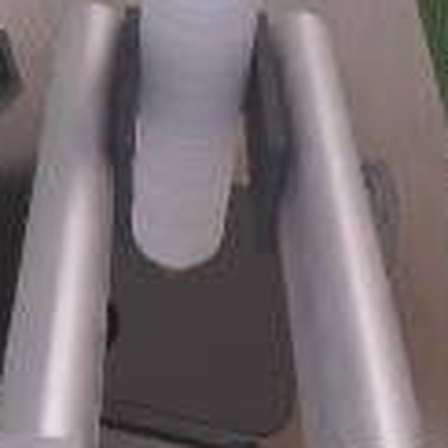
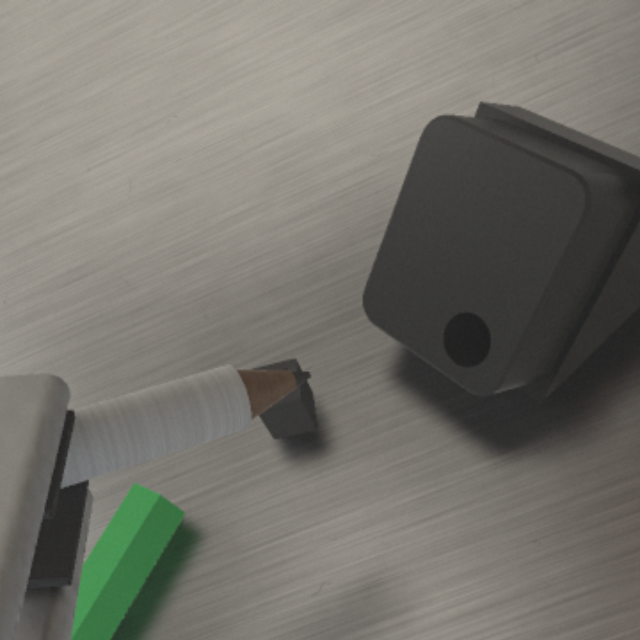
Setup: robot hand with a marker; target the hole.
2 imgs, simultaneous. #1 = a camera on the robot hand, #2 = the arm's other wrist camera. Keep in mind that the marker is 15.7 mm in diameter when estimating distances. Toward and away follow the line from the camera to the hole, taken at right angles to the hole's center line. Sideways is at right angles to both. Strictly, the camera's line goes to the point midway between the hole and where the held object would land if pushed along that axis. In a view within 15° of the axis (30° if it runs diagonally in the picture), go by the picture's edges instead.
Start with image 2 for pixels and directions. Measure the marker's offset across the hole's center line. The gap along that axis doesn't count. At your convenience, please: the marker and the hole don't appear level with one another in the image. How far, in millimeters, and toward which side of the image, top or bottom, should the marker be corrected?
Toward the top, 1 mm

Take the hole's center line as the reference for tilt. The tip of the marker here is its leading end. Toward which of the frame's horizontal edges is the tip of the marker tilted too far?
Toward the top edge

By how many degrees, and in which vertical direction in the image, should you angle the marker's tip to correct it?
5° down

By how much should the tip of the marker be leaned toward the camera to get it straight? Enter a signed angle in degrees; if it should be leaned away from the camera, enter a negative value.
-21°
